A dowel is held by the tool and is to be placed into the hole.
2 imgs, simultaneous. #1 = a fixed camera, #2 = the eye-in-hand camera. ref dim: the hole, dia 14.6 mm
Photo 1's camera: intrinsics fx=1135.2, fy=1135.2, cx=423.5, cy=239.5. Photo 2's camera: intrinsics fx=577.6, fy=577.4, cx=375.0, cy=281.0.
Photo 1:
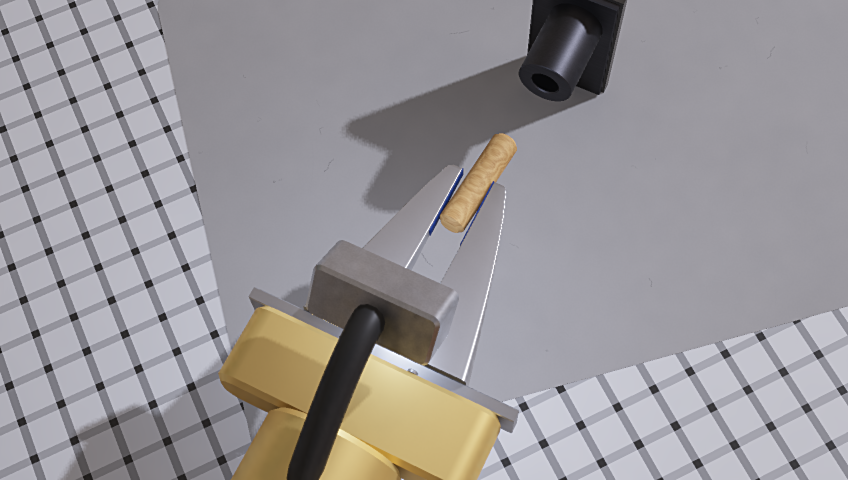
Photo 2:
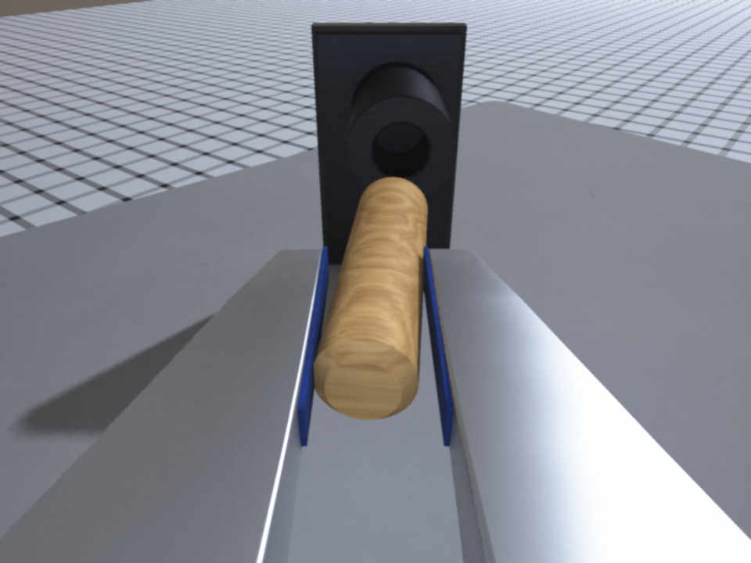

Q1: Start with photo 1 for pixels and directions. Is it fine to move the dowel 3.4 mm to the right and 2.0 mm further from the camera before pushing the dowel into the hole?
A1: No. Tilt the dowel's rear end 5° to the right, pivoting on its tip. Then make that move, and push it straight in.

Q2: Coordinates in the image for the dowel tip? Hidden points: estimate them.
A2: (507, 140)

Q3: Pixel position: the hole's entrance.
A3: (544, 83)

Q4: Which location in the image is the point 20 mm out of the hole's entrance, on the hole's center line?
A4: (528, 115)

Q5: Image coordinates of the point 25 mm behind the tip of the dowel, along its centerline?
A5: (480, 179)

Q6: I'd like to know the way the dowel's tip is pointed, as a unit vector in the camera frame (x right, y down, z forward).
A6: [0.53, -0.79, 0.32]

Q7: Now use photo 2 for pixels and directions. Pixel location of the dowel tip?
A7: (393, 205)

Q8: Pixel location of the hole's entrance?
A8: (400, 152)

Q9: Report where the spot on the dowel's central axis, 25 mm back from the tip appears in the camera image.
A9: (383, 270)

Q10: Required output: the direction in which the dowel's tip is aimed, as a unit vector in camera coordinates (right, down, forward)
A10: [0.10, -0.54, 0.84]

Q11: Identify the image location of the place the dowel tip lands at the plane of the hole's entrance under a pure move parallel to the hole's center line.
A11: (389, 142)

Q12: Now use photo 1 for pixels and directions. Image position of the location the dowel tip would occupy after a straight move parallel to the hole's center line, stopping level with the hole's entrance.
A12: (539, 78)
